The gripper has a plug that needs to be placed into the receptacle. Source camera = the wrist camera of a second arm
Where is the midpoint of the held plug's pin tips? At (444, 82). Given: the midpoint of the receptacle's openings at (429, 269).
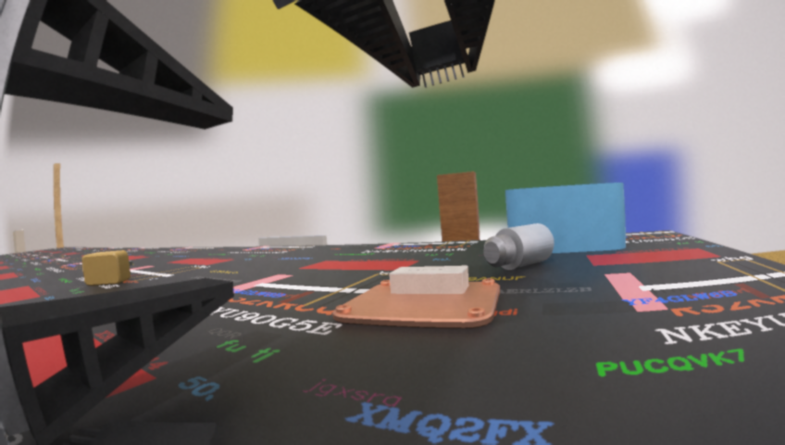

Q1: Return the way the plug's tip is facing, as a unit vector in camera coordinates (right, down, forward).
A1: [0.13, 0.97, -0.18]
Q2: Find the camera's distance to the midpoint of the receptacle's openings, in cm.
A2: 15.9 cm
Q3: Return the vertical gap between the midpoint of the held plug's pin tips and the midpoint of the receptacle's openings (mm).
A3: 83 mm
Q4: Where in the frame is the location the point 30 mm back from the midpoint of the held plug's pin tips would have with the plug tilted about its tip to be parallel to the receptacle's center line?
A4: (437, 24)
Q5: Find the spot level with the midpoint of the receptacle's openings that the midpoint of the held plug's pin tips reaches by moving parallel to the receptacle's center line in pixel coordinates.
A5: (460, 269)
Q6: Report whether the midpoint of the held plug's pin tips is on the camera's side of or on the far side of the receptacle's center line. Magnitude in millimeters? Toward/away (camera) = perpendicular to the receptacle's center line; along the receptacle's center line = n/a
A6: Can't tell exactly from this view: probably between 9 mm to the camera's side and 2 mm to the far side. A closer look or another angle would help.
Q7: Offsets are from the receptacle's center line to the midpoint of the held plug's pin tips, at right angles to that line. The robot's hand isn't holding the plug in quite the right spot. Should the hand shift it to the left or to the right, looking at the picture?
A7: It should shift it to the left.
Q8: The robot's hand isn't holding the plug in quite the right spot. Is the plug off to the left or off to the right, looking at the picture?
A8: It's off to the right.
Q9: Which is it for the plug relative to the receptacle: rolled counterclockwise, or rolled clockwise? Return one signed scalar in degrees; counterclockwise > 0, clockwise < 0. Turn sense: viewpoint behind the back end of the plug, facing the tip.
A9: 1
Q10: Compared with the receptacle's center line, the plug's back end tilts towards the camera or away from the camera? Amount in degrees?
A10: Away, 12°
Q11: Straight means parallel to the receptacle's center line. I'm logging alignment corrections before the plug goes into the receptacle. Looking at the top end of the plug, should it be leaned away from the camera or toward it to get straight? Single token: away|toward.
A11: toward
